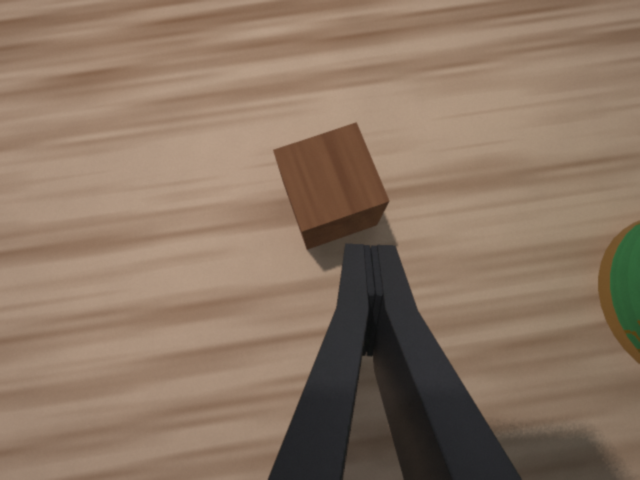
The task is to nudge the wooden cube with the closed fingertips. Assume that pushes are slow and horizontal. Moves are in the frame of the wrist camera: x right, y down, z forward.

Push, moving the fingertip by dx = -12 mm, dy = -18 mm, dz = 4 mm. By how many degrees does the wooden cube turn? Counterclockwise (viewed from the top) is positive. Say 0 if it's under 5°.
-25

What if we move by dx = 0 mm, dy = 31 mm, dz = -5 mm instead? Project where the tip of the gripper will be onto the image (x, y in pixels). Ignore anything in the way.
(368, 403)

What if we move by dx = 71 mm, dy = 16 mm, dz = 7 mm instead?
(615, 332)
